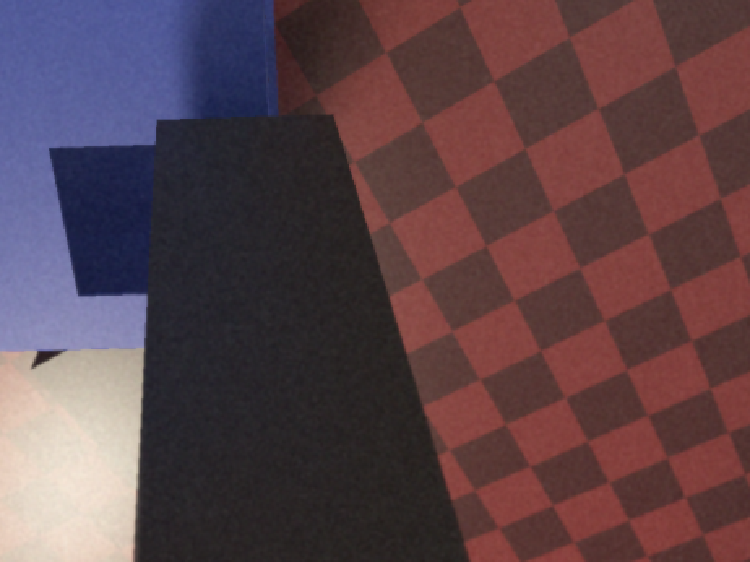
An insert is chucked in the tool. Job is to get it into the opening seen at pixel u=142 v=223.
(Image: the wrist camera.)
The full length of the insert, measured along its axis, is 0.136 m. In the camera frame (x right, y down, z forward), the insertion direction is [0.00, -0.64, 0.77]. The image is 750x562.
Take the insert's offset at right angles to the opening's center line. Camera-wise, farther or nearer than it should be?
Nearer
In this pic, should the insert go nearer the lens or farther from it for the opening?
Farther
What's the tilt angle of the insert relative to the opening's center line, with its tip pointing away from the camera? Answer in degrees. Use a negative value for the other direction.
-0.5
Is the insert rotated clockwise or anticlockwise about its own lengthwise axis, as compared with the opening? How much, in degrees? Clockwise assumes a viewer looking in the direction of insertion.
1.9° clockwise
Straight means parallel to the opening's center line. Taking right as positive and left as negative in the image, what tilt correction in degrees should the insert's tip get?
5.4°
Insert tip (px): (248, 200)
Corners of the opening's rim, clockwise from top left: (48, 147), (214, 142), (228, 292), (78, 296)
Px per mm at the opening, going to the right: 4.3
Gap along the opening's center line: 11 mm
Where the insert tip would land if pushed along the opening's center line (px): (250, 179)
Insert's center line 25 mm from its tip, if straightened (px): (243, 251)
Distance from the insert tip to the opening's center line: 28 mm
